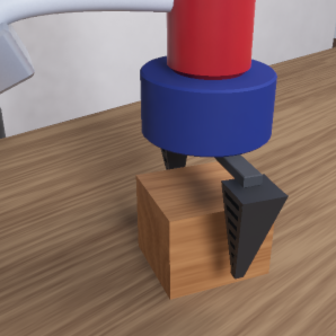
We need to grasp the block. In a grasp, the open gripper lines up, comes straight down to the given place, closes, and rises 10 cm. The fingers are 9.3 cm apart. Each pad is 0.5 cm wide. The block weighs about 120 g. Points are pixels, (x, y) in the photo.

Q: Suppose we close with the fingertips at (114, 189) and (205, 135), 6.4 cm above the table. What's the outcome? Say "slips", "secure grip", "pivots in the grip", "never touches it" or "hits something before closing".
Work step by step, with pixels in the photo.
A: Way in: clear.
Between the pads: nothing. They close 1.1 cm short of it.
Answer: never touches it
